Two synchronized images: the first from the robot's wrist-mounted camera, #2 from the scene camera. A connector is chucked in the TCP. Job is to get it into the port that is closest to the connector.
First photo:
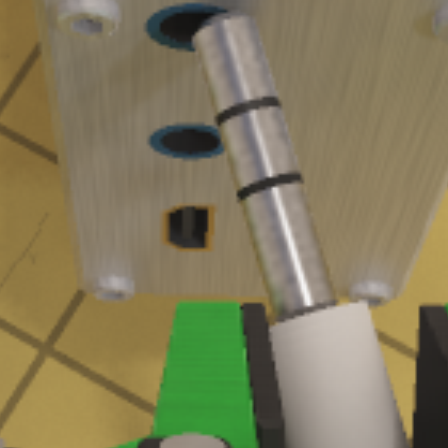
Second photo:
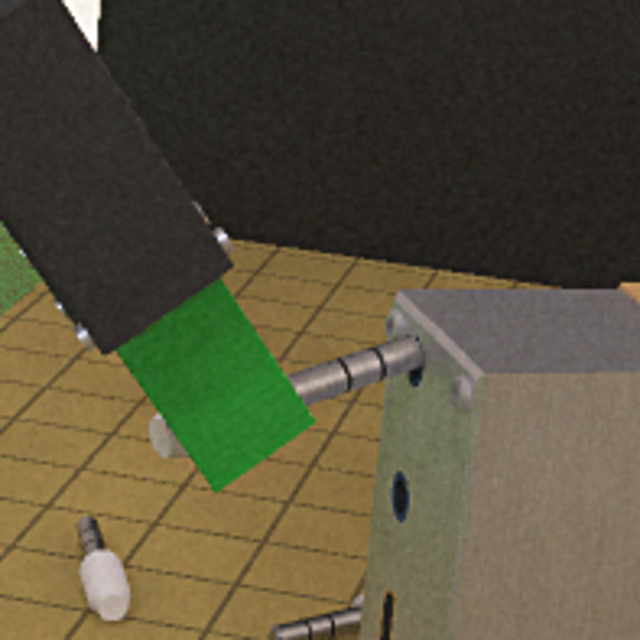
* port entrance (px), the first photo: (194, 27)
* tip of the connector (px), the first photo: (220, 21)
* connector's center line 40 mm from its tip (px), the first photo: (339, 422)
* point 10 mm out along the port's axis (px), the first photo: (192, 121)
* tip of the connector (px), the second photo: (416, 350)
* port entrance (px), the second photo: (414, 361)
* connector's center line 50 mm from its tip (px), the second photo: (181, 430)
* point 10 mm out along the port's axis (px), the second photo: (363, 362)
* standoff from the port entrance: 0.9 mm
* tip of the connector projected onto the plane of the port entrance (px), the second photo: (421, 350)
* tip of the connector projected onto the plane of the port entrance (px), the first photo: (220, 12)
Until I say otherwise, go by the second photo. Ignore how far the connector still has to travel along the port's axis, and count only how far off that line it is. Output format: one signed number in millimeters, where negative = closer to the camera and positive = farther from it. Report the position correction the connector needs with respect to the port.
3.4
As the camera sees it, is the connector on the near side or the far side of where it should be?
the near side
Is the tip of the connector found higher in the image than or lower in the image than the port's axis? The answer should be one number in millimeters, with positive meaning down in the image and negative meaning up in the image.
-2.1
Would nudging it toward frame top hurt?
Yes
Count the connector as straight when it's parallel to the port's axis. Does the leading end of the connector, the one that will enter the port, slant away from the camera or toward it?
away
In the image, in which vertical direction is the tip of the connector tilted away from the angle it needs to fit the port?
Up
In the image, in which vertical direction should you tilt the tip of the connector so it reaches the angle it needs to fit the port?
Down
